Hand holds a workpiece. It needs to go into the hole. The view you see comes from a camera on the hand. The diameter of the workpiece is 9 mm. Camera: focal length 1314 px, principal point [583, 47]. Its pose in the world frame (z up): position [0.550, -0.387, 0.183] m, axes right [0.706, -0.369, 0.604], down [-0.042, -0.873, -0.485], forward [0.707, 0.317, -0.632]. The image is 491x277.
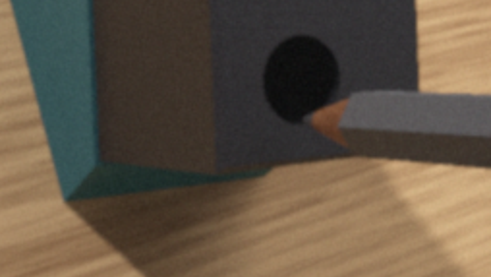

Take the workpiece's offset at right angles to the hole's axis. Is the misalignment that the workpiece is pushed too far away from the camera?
No
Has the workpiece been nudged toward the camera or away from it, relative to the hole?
Toward it
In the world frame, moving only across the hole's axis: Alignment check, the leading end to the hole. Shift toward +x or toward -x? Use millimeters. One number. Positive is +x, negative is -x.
1.5
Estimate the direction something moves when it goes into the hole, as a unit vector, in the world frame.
[0.00, 0.48, -0.88]
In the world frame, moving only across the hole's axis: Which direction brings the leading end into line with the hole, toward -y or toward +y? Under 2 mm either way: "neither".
+y
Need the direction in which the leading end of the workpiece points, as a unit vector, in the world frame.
[0.00, 0.48, -0.88]
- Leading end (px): [306, 120]
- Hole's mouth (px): [302, 80]
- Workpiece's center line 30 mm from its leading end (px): [452, 128]
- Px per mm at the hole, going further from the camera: 6.5
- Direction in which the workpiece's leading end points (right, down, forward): [-0.71, 0.01, 0.71]
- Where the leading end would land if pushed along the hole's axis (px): [293, 119]
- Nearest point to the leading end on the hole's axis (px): [314, 80]
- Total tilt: 0°
